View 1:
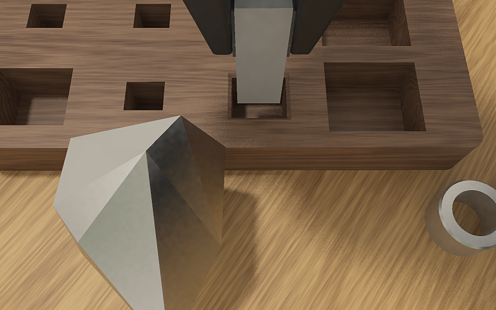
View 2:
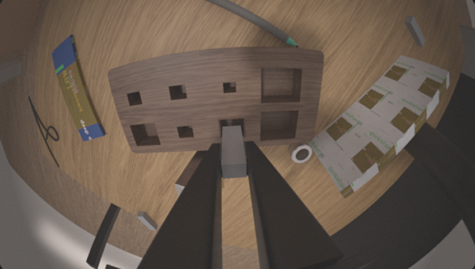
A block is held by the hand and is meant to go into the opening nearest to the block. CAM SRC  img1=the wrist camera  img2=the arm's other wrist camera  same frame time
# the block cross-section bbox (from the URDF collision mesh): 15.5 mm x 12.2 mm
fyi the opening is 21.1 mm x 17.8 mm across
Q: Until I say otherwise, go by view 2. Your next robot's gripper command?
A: It's lined up and straight, so push it straight in.
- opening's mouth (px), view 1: x=259, y=95
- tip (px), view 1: x=258, y=89
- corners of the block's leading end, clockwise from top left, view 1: x=237, y=74, x=278, y=74, x=279, y=103, x=237, y=103
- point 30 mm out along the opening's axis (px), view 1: x=261, y=47
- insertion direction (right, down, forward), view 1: [0.00, 0.39, 0.92]
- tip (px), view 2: x=232, y=132
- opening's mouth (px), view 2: x=232, y=128
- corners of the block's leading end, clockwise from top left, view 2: x=222, y=126, x=240, y=125, x=241, y=137, x=223, y=138
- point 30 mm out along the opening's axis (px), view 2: x=233, y=147
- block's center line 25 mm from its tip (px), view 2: x=233, y=148
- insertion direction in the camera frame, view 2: [-0.06, -0.50, 0.86]
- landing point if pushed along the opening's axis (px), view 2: x=231, y=129
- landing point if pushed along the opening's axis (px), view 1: x=258, y=96
